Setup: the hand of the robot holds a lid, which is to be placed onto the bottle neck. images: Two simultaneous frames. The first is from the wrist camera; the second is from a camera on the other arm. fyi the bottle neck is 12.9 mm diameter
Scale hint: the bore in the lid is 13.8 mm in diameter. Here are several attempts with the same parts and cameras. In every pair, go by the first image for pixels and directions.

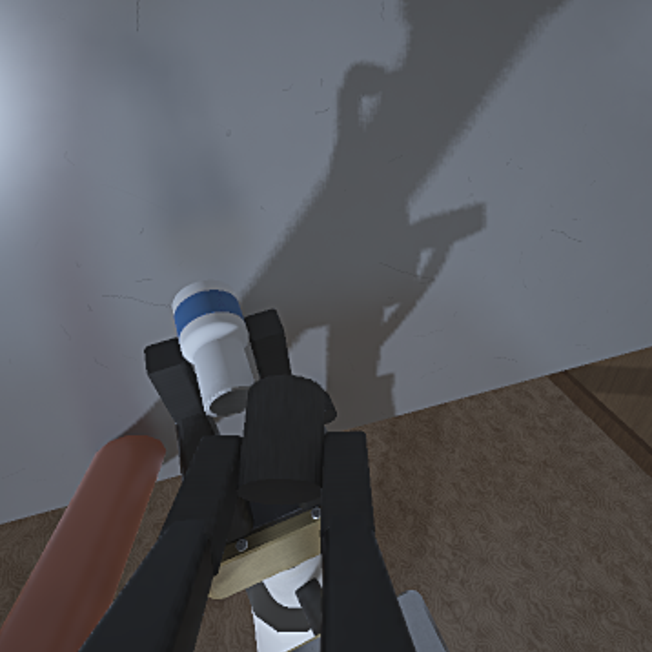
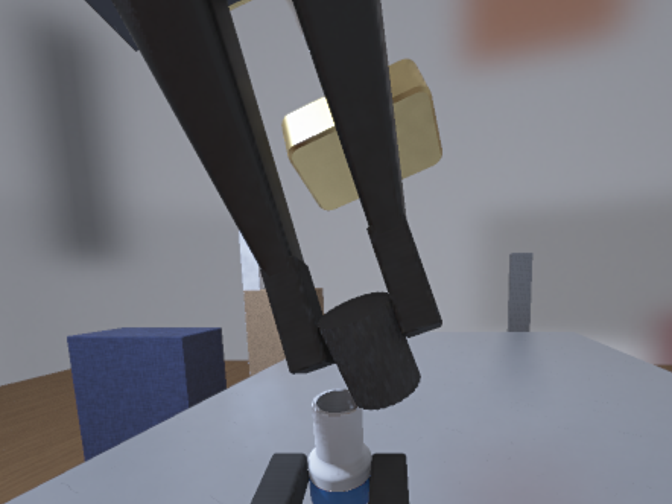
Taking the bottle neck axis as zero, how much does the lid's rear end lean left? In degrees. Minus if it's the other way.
21

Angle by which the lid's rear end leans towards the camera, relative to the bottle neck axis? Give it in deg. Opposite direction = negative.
-1

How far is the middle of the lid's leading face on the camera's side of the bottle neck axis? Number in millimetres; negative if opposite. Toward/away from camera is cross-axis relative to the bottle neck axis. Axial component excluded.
1

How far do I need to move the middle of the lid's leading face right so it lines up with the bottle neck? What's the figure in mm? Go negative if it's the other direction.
-13
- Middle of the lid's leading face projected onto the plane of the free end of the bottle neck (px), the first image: [282, 381]
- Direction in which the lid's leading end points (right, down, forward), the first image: [-0.03, -0.76, 0.65]

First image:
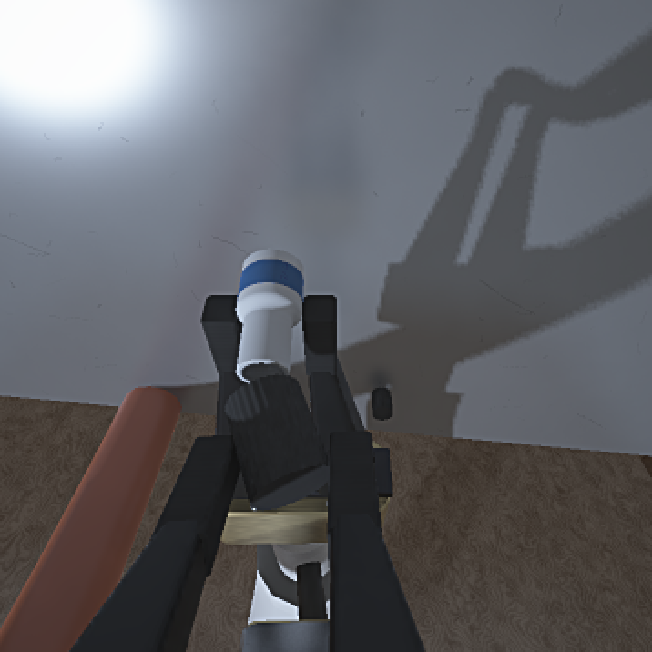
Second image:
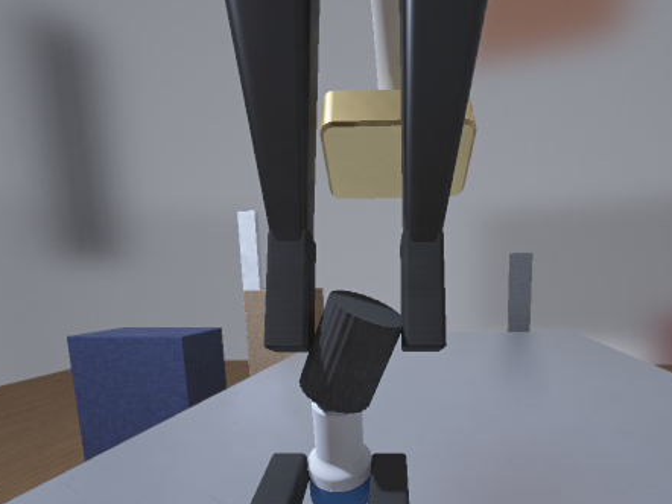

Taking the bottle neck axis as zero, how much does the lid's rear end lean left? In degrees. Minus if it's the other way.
-21

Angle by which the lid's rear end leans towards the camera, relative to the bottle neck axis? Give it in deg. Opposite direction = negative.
5

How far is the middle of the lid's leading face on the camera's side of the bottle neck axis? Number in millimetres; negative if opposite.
-3

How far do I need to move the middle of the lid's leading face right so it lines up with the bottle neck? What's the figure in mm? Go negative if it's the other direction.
-1
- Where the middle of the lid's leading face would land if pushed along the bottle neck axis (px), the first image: [264, 379]
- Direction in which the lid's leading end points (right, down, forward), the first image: [-0.39, -0.69, 0.61]

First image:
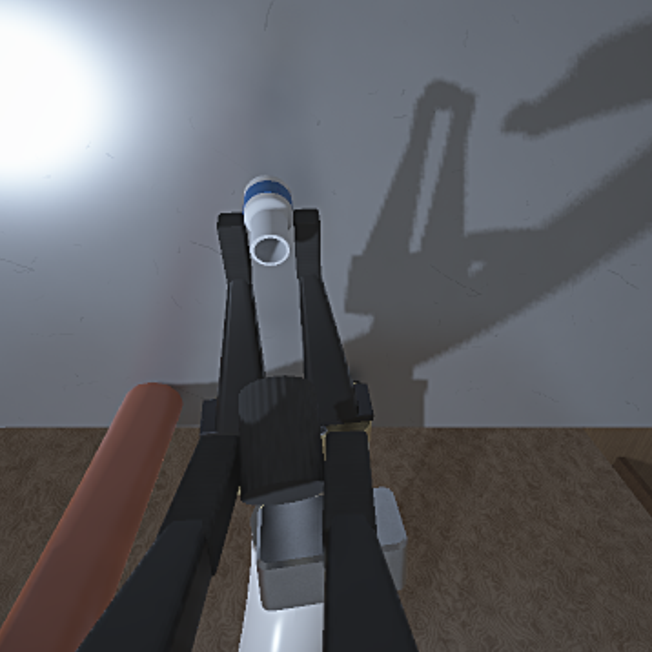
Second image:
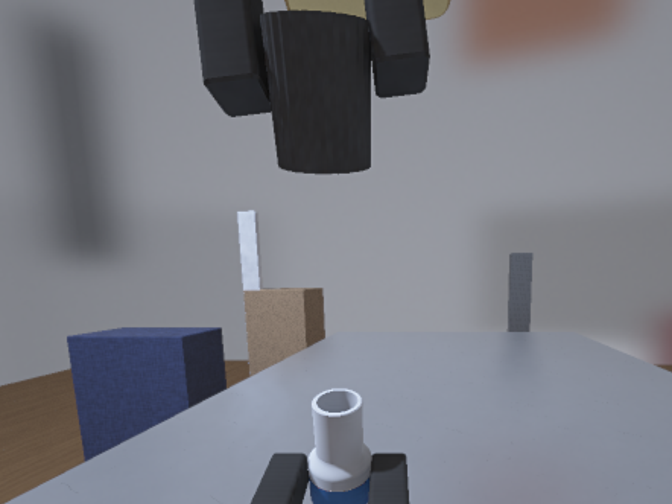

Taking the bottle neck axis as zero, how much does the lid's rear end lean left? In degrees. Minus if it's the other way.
-1

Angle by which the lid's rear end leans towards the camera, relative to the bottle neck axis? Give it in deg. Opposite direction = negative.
-10

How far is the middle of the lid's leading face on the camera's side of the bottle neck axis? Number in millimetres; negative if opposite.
0

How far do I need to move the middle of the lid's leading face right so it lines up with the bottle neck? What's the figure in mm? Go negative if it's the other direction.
0
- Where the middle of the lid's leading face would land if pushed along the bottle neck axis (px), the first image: [270, 251]
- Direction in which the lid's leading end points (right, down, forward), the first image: [-0.16, -0.78, 0.60]

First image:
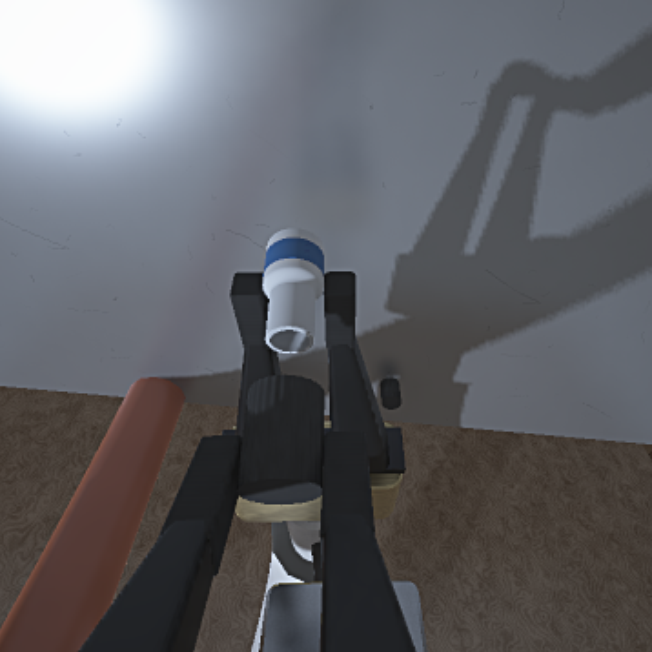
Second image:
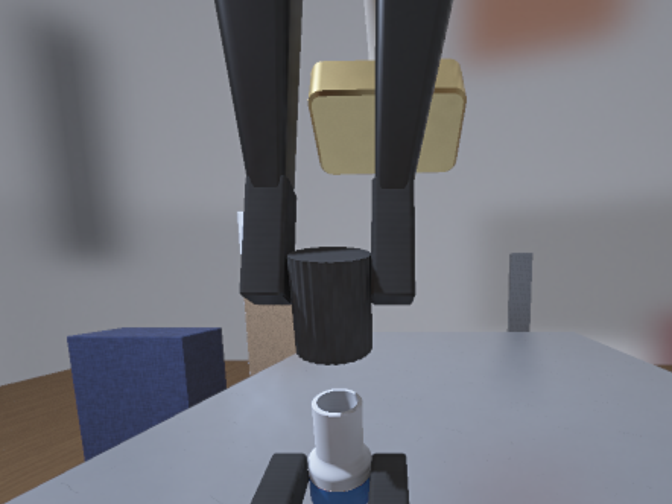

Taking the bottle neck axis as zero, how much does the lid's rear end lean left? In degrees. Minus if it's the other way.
0

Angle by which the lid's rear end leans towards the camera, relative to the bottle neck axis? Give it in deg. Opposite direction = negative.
0

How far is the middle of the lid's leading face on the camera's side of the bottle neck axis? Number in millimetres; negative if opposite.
0

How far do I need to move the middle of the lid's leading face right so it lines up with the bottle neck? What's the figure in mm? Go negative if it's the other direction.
0
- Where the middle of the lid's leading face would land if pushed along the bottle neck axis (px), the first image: [290, 341]
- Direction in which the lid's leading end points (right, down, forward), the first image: [-0.03, -0.76, 0.65]
